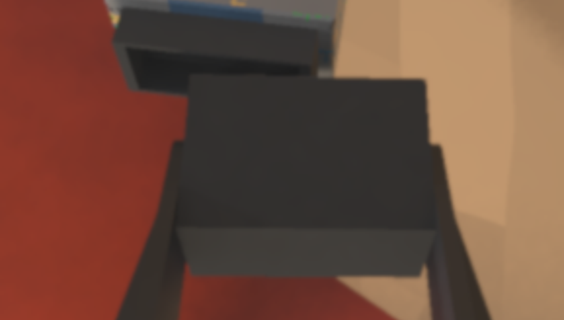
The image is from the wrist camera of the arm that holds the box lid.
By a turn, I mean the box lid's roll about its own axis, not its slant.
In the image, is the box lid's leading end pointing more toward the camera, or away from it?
away
